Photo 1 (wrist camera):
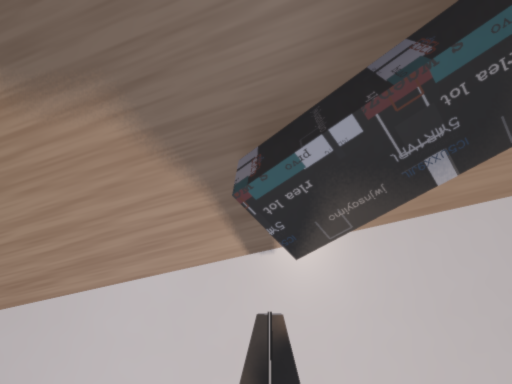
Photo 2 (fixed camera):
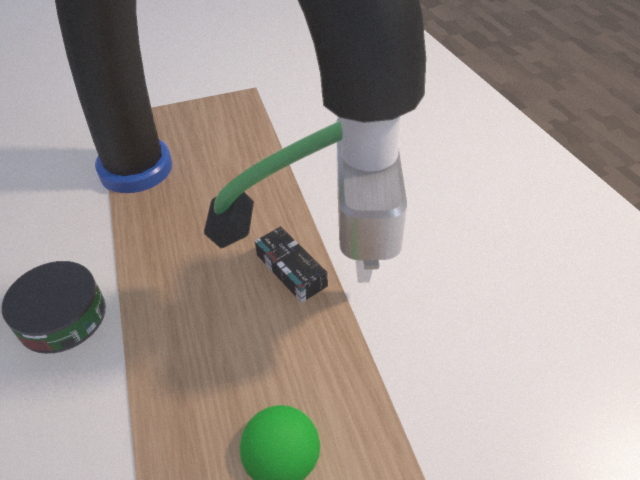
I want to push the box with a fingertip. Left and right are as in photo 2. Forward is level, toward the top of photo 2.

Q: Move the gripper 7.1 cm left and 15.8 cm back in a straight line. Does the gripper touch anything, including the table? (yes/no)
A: yes
